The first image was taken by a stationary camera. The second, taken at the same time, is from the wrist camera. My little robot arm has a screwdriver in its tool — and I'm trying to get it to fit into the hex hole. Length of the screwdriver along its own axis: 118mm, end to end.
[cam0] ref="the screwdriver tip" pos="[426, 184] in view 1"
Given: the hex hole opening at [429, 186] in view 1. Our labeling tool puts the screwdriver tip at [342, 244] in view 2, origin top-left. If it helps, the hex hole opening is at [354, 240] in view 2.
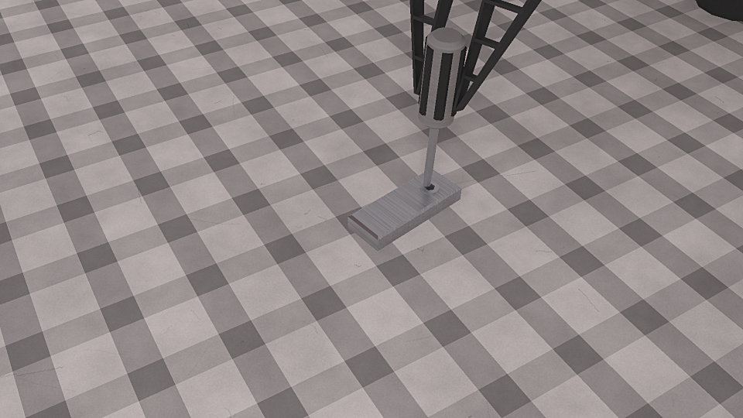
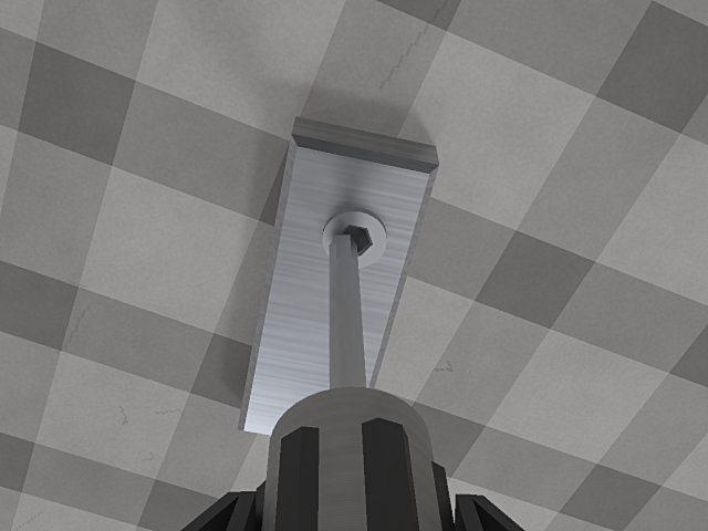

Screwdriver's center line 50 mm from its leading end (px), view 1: [434, 127]
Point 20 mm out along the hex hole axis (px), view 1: [431, 164]
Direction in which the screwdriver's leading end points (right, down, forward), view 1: [-0.05, 0.71, 0.70]
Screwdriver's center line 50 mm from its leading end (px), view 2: [348, 408]
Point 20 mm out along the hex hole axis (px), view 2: [352, 292]
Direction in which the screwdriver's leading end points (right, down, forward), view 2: [-0.03, -0.52, 0.86]
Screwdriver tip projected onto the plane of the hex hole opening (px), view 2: [343, 242]
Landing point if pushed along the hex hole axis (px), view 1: [426, 185]
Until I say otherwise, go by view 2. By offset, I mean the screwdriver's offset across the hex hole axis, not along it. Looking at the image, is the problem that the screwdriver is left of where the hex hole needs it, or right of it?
It's left of it.
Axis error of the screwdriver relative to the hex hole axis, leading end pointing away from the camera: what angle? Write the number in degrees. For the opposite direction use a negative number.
-0.6
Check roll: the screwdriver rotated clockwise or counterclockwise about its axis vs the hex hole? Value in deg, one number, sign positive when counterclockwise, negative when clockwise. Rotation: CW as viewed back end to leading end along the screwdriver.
11.7
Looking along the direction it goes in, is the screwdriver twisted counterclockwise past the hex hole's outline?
Yes.
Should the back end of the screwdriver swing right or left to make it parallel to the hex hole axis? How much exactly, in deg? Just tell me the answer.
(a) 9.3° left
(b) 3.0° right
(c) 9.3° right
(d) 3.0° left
d
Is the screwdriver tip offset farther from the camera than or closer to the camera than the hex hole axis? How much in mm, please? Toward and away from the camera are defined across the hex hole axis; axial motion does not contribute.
Farther, 0.5 mm
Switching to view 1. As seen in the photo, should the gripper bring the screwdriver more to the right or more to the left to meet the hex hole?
It should bring it more to the right.
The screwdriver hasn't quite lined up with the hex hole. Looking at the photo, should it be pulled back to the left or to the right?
It should be pulled back to the right.
